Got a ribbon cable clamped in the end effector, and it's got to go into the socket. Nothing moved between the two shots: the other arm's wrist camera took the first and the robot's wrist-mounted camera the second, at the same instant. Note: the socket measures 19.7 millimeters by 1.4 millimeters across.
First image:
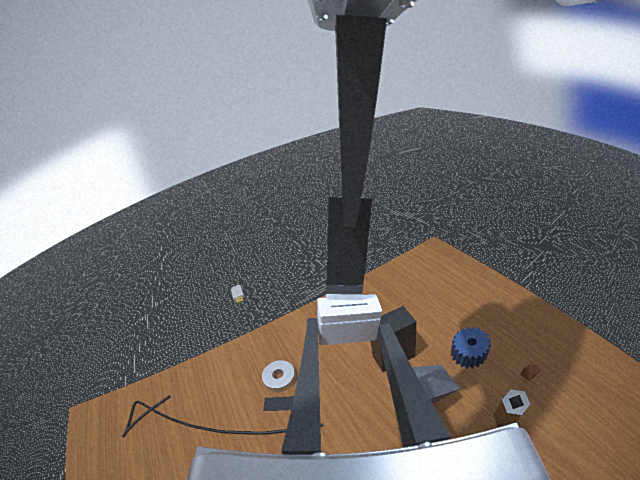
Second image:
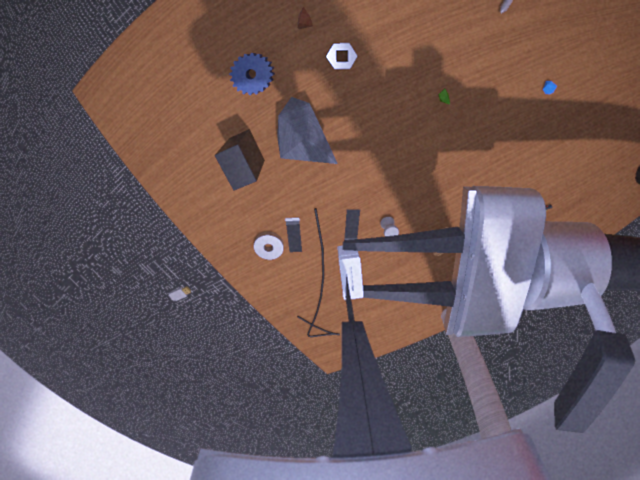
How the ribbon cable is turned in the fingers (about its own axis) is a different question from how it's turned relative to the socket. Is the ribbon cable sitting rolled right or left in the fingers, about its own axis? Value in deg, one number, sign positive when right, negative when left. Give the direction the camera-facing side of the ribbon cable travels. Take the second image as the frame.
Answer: 1
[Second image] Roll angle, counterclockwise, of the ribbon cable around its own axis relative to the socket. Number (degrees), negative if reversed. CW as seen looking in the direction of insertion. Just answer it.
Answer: -8
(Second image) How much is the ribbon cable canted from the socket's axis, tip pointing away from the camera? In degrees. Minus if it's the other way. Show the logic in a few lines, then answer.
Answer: Tip at (345, 283)
30 mm back along its center line: (349, 308)
If it were straight, that would be at (349, 308)
The difference has a component of 0.0 px away from the camera
At about 1.32 px/mm, that's 0.0 / 1.32 = 0.0 mm
Its rear end leans asin(0.0 / 30) = 0° that way
Answer: 0
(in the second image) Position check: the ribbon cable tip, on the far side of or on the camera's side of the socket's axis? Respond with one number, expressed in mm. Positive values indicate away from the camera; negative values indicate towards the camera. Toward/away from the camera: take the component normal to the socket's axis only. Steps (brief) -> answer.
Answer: The second image: tip at (345, 283), socket at (351, 279)
The first image: tip at (343, 299), socket at (349, 304)
Let g be the gap along the axis, d the offset away from the second image's camera, and s the offset to the right in the second image
s ≈ -4.4 mm
In the second image it looks 1.7 mm out along the axis: 0.51 g + 0.86 d + 0.02 s = 1.7
In the first image it looks 2.6 mm out along the axis: 0.74 g - 0.19 d - 0.64 s = 2.6
Solving: g = 0.2 mm, d = 2.0 mm
Answer: 2.0
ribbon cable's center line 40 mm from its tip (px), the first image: (348, 233)
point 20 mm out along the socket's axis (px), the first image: (352, 274)
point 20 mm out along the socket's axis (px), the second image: (354, 295)
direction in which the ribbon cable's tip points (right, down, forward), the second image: [0.00, -0.38, 0.92]
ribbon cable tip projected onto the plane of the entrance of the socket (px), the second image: (345, 282)
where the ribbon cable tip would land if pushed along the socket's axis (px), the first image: (343, 299)
